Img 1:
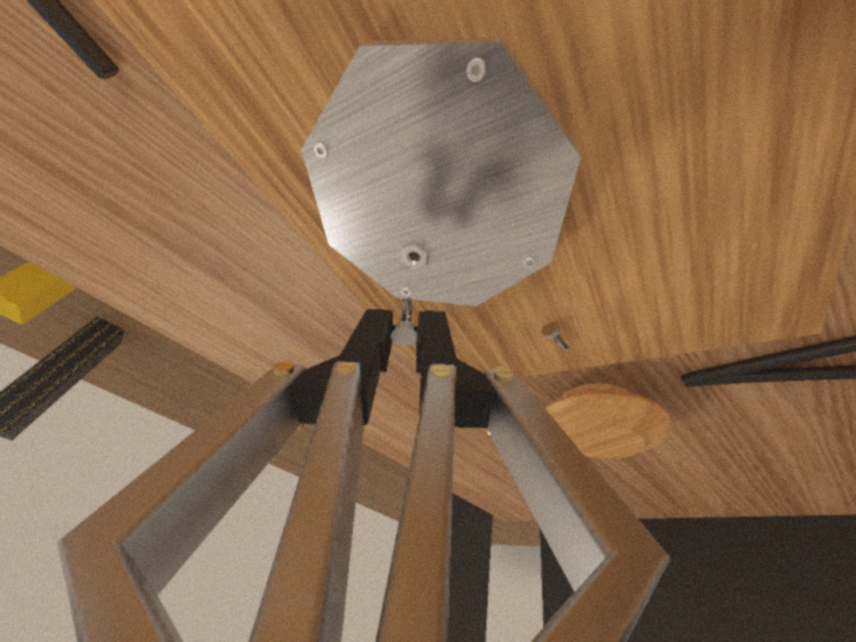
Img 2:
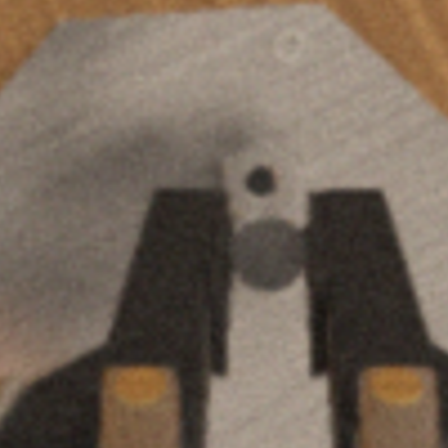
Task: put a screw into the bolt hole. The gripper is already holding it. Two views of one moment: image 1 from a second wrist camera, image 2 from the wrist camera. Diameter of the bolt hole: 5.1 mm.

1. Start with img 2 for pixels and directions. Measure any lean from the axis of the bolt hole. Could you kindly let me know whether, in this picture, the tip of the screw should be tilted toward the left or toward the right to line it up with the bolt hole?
The tip should be tilted toward the left.

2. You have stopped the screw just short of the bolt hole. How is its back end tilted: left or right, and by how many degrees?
Left, 11°

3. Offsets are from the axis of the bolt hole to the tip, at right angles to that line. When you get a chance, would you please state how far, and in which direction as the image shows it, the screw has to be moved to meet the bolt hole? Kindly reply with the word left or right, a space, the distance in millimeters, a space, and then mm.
right 4.1 mm

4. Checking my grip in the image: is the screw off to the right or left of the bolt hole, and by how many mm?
Left, 4.1 mm
